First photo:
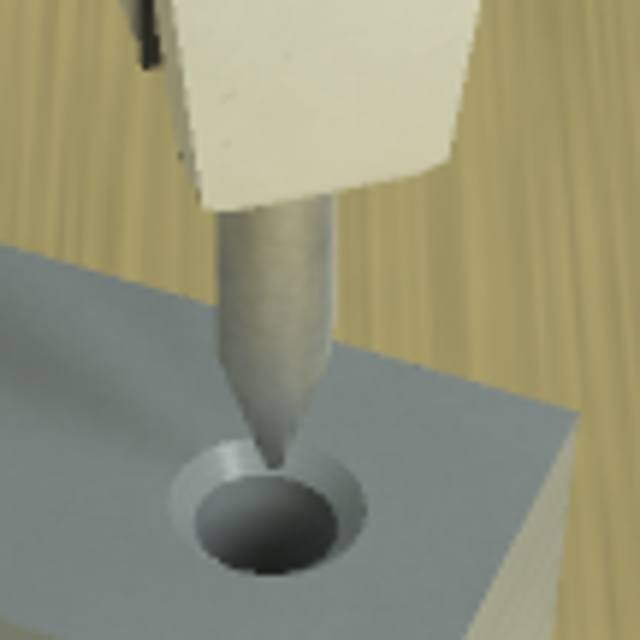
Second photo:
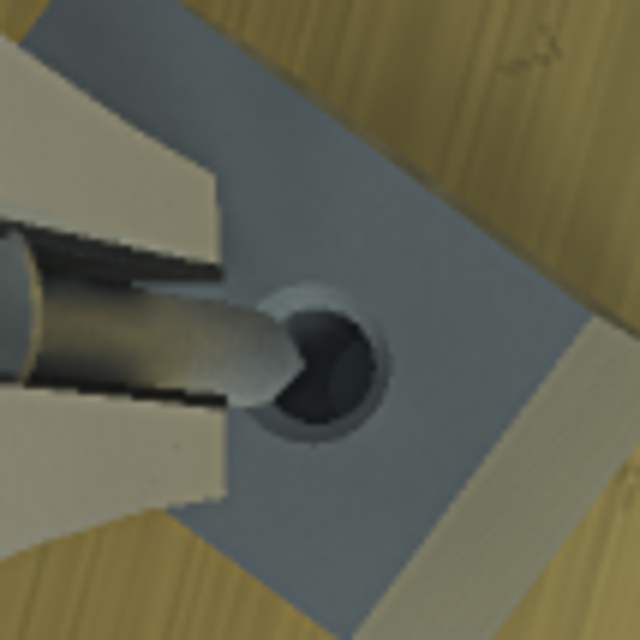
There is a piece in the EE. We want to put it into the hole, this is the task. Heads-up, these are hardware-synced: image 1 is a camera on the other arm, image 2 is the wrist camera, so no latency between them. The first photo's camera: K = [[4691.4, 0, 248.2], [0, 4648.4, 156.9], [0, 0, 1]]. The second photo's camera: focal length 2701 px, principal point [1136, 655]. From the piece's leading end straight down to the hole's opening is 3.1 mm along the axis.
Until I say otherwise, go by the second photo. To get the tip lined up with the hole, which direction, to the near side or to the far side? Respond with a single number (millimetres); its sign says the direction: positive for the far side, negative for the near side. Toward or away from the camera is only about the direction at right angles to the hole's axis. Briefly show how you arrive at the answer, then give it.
The second photo: tip at [297, 364], hole at [311, 364]
The first photo: tip at [273, 464], hole at [267, 505]
Let g be the gap along the axis, d the offset away from the second photo's camera, and s the offset downward in the second photo
s ≈ 0.2 mm
In the second photo it looks 0.8 mm out along the axis: 0.29 g + 0.96 d = 0.8
In the first photo it looks 2.1 mm out along the axis: 0.72 g - 0.01 d - 0.69 s = 2.1
Solving: g = 3.1 mm, d = -0.1 mm
=> +0.1
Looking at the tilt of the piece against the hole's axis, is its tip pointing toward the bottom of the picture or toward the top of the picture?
up
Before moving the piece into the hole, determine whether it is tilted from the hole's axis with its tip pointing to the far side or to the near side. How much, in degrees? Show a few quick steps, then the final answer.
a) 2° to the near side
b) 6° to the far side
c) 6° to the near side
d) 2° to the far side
Tip at [297, 364]
30 mm back along its center line: [85, 335]
If it were straight, that would be at [119, 309]
The difference has a component of 25.6 px to the far side
At about 20.09 px/mm, that's 25.6 / 20.09 = 1.3 mm
Its back end leans asin(1.3 / 30) = 2° that way, so its tip points to the near side
=> a
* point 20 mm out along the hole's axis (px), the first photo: [287, 204]
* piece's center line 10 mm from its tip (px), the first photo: [274, 323]
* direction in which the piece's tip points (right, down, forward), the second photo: [0.04, -0.06, 1.00]
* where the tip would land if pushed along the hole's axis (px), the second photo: [312, 368]
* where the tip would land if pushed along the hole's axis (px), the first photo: [270, 508]
